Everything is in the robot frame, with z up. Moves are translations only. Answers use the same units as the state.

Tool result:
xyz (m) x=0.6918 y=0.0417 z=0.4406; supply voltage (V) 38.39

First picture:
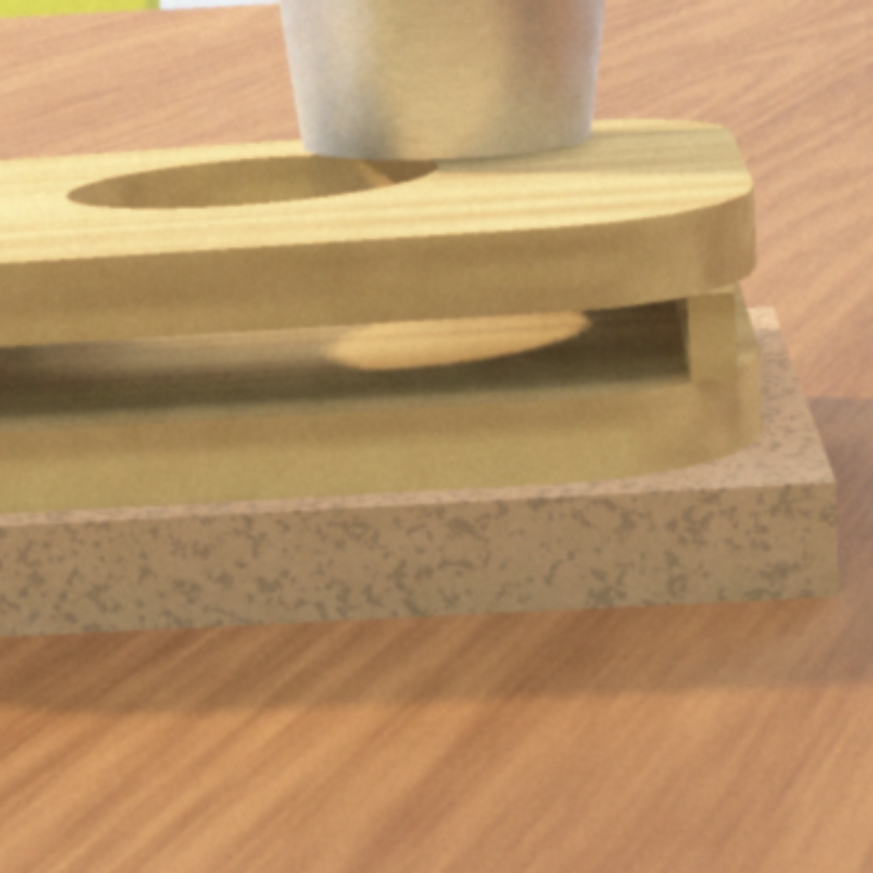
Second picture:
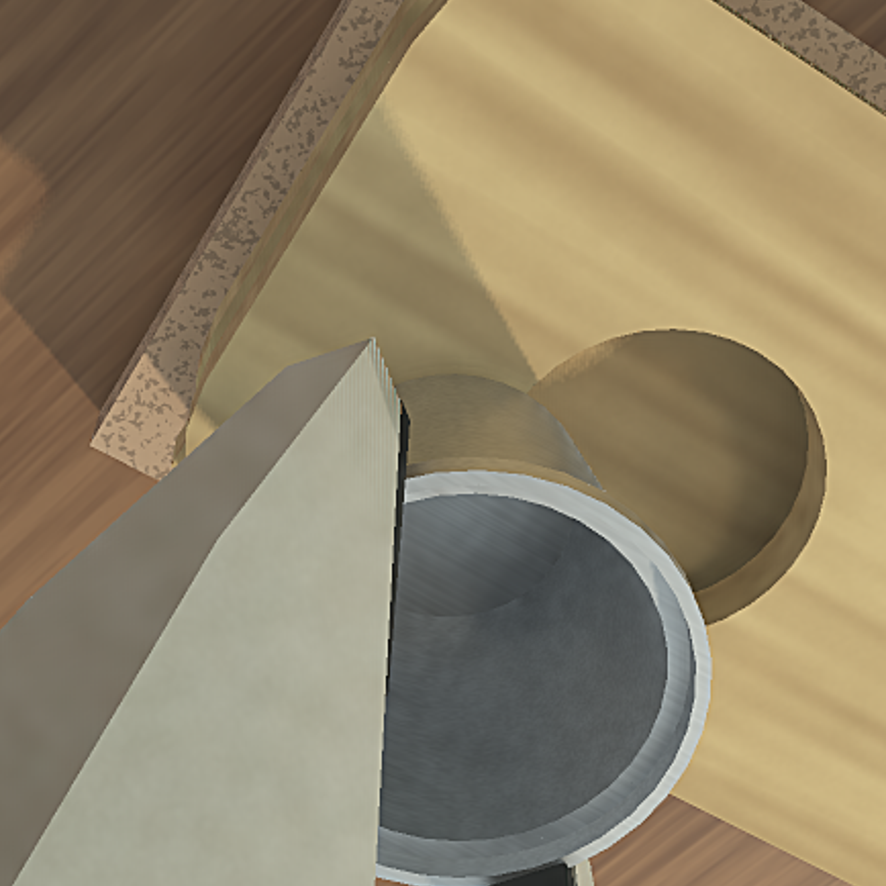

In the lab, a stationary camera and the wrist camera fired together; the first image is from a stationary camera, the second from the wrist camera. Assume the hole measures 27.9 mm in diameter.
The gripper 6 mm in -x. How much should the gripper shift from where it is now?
x=-0.0060 y=0.0000 z=0.0000
